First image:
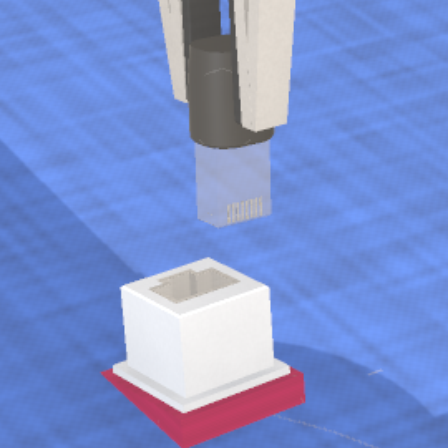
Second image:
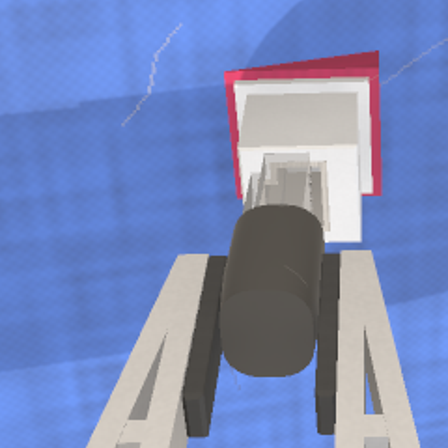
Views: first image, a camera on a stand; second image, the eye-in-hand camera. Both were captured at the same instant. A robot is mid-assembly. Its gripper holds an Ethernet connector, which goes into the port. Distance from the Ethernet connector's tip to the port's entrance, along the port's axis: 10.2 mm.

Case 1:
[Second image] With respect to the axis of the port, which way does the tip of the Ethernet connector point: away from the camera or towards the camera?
away
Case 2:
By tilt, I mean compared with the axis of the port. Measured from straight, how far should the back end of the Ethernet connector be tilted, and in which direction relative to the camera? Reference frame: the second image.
3°, away from the camera
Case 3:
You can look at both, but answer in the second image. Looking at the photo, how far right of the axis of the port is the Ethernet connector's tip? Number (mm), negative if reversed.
-1.9
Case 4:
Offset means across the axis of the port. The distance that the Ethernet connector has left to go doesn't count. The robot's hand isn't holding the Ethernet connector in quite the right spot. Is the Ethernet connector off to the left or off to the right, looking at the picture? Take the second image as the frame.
It's off to the left.
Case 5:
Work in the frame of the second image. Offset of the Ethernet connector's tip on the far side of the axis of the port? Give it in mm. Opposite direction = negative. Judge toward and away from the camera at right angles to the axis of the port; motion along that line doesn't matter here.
-9.9
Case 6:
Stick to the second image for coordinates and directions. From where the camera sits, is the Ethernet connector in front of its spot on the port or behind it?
in front
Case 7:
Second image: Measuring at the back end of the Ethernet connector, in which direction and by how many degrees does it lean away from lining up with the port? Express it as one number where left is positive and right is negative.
+2°
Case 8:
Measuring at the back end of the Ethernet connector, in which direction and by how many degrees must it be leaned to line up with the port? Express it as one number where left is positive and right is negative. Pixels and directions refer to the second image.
-2°
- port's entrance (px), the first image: (194, 285)
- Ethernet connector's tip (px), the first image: (234, 217)
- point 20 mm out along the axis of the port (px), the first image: (186, 181)
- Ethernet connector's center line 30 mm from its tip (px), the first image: (229, 56)
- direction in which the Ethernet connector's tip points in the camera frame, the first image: [-0.01, 0.94, 0.34]
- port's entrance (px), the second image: (300, 197)
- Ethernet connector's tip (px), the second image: (289, 185)
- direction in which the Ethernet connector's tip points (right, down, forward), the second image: [0.01, -0.42, 0.91]
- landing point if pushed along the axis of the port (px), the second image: (293, 145)
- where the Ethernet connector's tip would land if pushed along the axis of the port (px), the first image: (238, 269)
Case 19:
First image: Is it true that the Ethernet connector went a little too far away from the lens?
Yes
